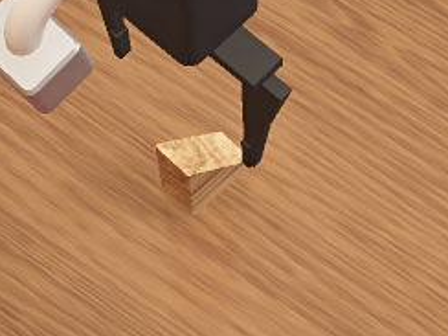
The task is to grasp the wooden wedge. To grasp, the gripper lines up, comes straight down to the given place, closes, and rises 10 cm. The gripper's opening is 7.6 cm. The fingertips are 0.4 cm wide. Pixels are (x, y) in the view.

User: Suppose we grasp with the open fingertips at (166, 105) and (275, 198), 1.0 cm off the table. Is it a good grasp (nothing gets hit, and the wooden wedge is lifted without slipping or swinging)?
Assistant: Yes.
